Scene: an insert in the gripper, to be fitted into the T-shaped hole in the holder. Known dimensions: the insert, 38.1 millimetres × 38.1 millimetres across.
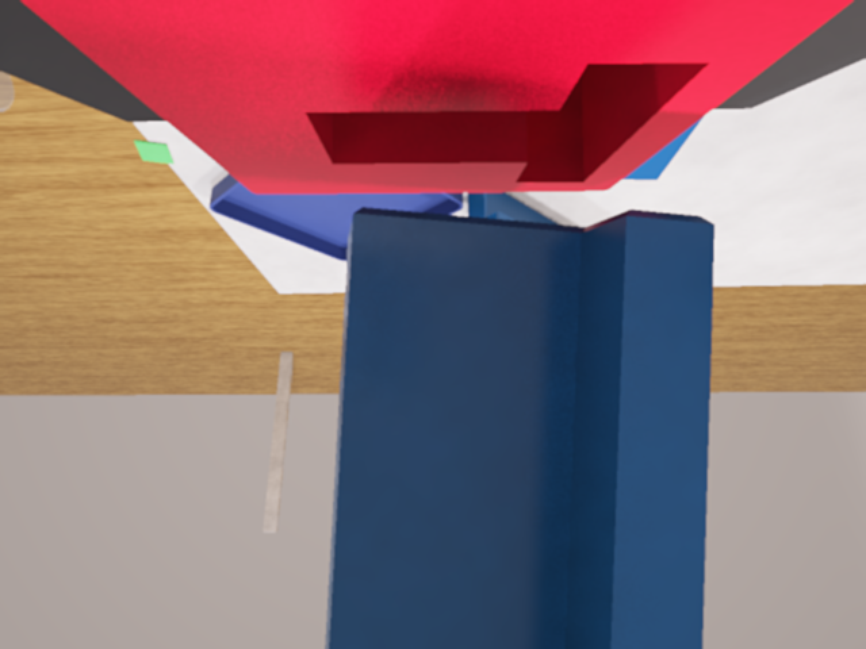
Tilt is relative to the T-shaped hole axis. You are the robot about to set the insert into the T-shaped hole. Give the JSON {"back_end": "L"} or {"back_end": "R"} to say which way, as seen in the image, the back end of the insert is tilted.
{"back_end": "L"}
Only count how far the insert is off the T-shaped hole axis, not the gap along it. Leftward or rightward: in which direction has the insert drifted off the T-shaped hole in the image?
Rightward
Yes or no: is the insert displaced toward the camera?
No
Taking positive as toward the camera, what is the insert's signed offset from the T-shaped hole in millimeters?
-6 mm
